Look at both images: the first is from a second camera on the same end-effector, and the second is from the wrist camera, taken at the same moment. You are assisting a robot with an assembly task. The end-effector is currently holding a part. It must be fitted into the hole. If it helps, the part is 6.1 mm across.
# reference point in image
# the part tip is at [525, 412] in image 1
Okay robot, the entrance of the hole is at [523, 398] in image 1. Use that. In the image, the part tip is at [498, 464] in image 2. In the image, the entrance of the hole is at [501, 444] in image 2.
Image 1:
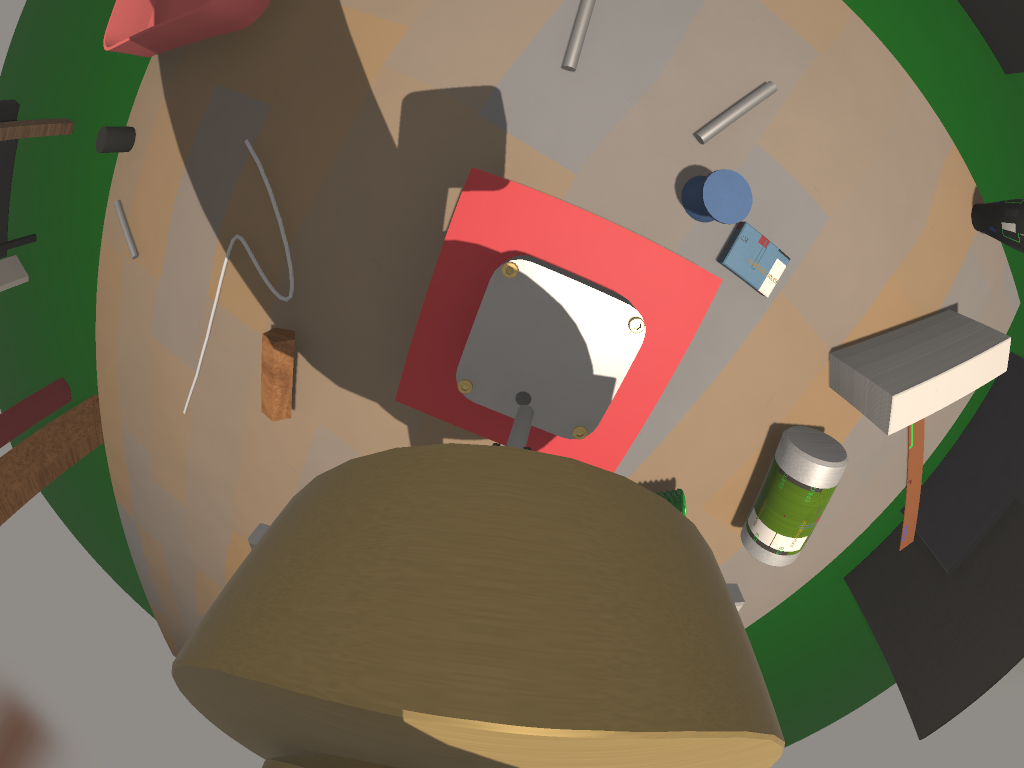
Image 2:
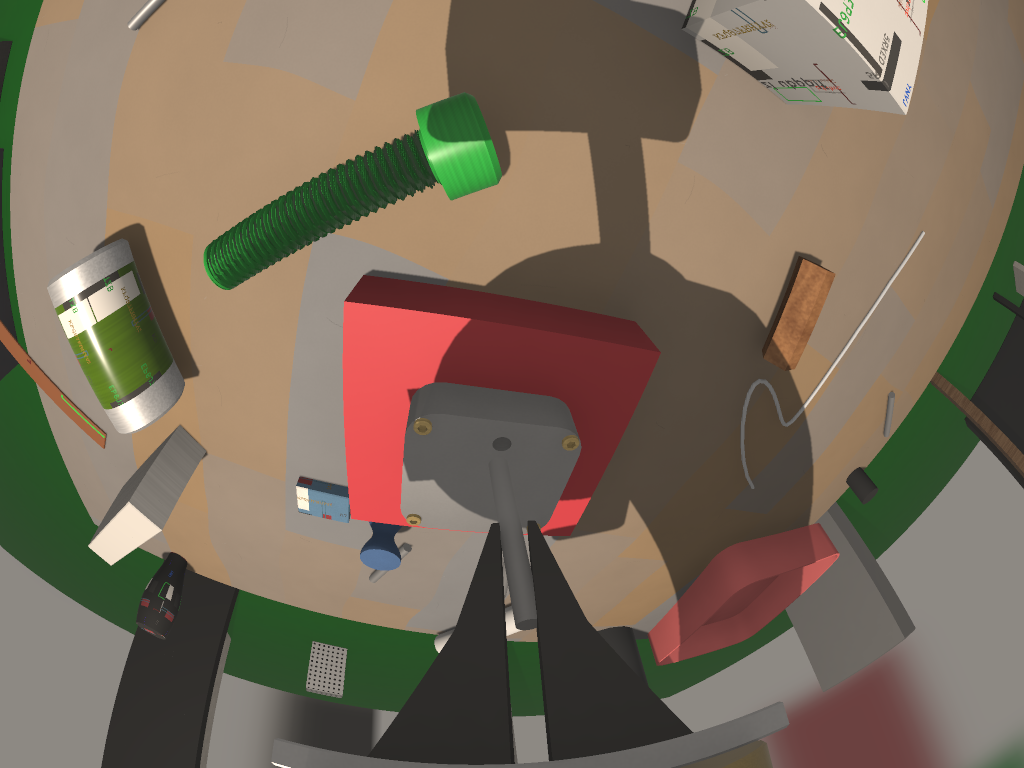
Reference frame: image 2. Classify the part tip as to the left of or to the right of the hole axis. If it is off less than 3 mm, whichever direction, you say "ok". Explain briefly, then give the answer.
Tip at [498, 464], hole at [501, 444]
Gap along the axis ≈ 9.8 mm
Pushed straight in, it lands at [496, 443]
Its miss has a component of 5.8 px left
Scale that way ≈ 3.03 px/mm
Offset = 5.8 / 3.03 = 1.9 mm
Answer: ok
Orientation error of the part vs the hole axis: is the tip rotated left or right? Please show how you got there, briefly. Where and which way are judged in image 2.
Tip at [498, 464]
50 mm back along its center line: [526, 609]
If it were straight, that would be at [515, 614]
The difference has a component of 11.6 px right
At about 4.4 px/mm, that's 11.6 / 4.4 = 2.6 mm
Its back end leans asin(2.6 / 50) = 3° that way, so its tip points left
Answer: left
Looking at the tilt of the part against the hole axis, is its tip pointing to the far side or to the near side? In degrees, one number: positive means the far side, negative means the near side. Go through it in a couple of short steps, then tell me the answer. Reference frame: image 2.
If it were straight, the part would be seen about 45° from end-on
It's seen about 43° from end-on
Its back end leans 45 - 43 = 2° to the near side, so its tip points to the far side
Answer: 2
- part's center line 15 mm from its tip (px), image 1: [519, 433]
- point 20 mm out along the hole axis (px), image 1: [518, 423]
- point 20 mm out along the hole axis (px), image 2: [507, 489]
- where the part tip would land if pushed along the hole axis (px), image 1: [527, 400]
